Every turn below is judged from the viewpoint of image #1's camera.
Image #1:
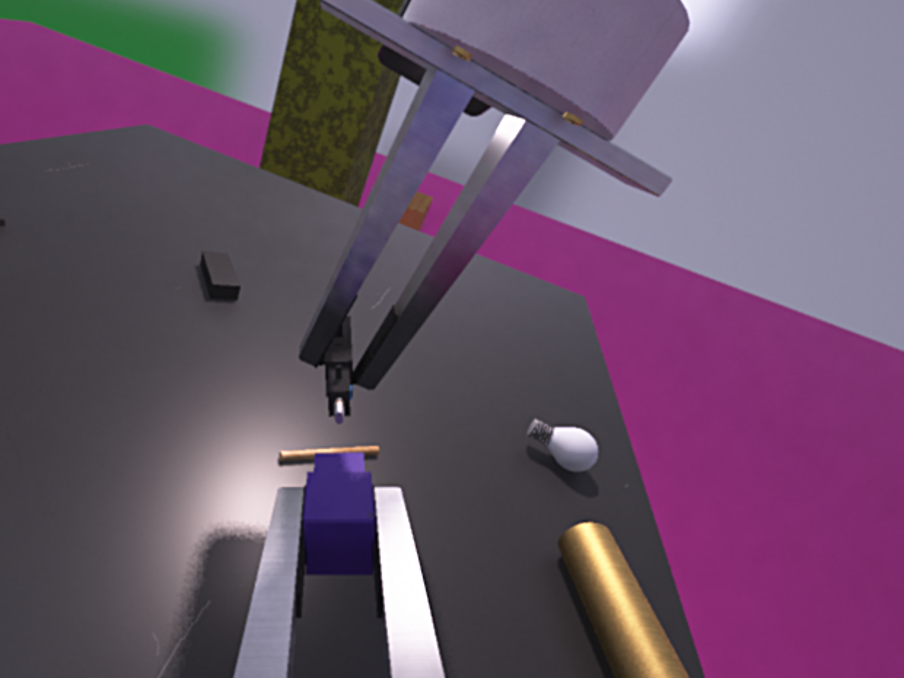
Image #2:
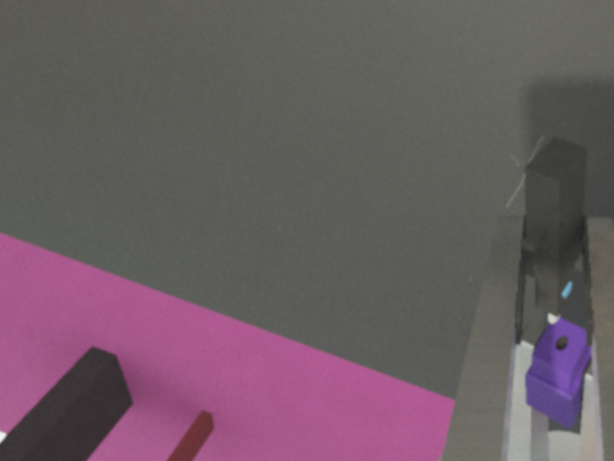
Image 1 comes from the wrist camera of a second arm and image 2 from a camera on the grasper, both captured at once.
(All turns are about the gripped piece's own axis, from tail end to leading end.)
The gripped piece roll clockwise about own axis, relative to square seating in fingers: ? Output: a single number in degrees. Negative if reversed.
-28
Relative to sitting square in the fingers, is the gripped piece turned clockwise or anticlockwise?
Anticlockwise
